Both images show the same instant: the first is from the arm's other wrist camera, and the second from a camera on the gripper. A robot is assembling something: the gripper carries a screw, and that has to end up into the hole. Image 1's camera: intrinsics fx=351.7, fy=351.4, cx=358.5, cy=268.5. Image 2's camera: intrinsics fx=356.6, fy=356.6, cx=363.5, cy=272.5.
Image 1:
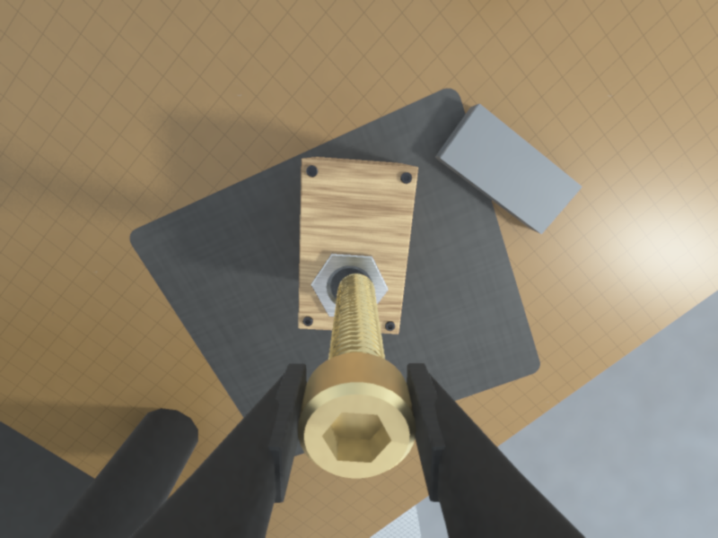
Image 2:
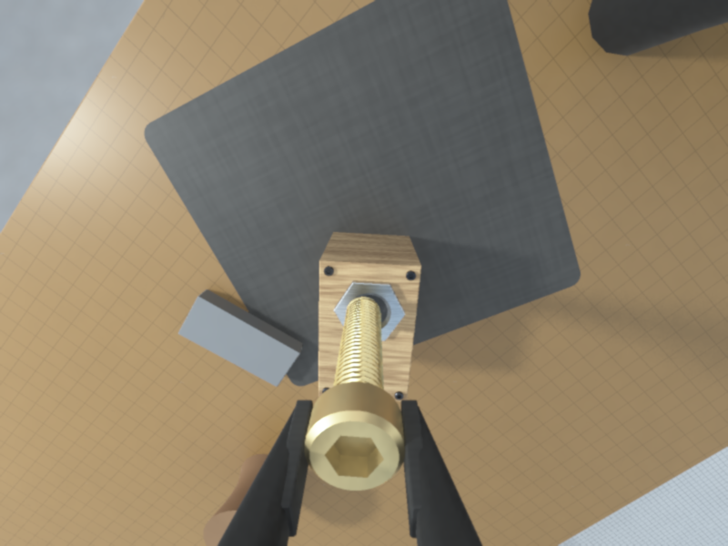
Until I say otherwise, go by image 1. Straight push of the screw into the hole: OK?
No. Move the screw 3.5 mm left and 1.0 mm to the near side. Then guide it straight in.
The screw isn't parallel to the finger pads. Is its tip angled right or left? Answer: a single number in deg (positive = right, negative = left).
0
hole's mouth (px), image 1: (349, 287)
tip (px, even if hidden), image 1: (356, 290)
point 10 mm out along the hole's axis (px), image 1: (349, 295)
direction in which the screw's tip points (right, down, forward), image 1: [-0.01, -0.31, 0.95]
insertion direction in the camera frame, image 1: [-0.01, -0.31, 0.95]
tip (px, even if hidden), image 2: (363, 312)
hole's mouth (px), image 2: (369, 312)
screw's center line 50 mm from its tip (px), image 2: (360, 361)
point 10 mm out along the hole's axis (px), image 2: (369, 320)
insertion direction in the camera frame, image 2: [0.03, -0.33, 0.94]
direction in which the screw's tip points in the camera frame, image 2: [0.03, -0.33, 0.94]
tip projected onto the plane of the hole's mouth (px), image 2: (363, 311)
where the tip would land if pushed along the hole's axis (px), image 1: (356, 289)
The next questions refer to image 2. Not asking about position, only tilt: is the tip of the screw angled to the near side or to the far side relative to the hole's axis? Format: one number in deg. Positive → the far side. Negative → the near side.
0
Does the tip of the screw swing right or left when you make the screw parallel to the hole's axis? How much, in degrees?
0 degrees
